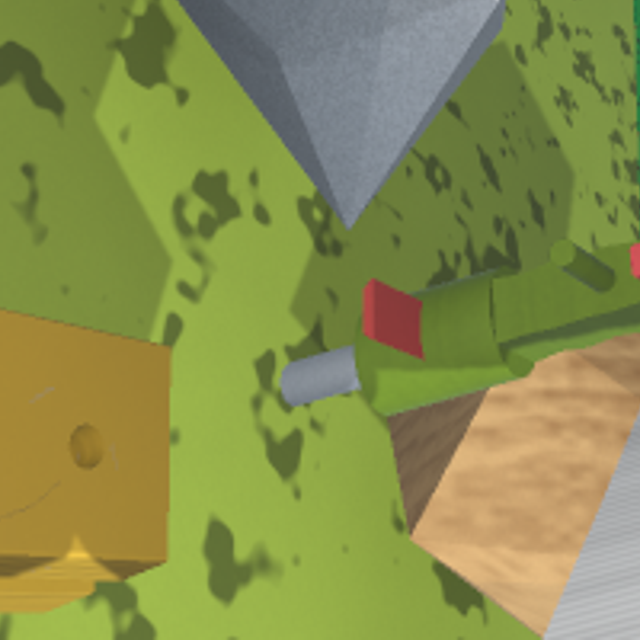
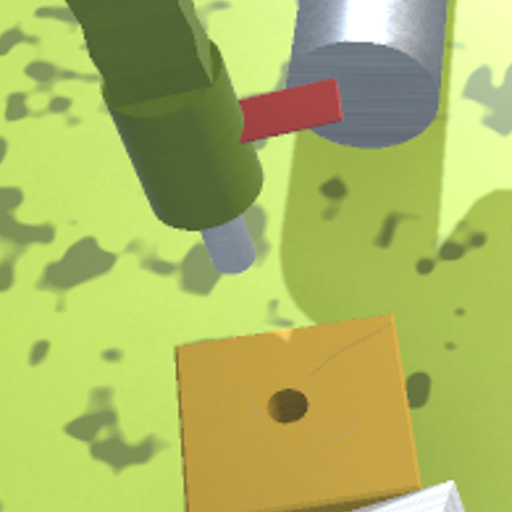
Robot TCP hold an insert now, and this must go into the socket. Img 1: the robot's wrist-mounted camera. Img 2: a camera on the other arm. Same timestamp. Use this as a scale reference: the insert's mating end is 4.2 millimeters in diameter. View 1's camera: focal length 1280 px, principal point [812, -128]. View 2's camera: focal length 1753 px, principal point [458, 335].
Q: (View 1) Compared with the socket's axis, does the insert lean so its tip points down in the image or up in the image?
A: Up
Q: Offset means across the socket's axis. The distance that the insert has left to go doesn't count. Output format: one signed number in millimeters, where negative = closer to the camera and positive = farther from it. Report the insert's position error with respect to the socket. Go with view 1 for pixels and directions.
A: 1
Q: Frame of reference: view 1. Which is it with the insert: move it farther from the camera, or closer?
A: Move it closer to the camera, 1 mm.
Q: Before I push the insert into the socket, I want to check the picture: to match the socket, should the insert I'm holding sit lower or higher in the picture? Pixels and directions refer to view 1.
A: higher
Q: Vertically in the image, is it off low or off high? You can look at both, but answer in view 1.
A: Low
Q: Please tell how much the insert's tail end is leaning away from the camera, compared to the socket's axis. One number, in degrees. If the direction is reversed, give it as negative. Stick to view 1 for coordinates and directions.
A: 4
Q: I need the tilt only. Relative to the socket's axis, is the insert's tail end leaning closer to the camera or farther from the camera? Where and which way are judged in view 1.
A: Farther
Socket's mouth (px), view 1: [86, 446]
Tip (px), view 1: [292, 384]
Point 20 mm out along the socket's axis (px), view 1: [251, 375]
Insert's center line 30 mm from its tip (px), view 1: [572, 304]
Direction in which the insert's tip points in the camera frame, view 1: [-0.95, 0.30, 0.10]
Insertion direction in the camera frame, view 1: [-0.90, 0.42, 0.14]
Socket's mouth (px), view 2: [287, 406]
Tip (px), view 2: [235, 259]
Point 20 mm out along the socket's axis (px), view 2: [262, 290]
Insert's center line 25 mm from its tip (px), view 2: [157, 62]
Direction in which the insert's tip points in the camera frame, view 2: [0.17, 0.63, 0.76]
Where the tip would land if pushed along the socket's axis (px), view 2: [267, 395]
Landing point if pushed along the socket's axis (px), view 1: [101, 466]
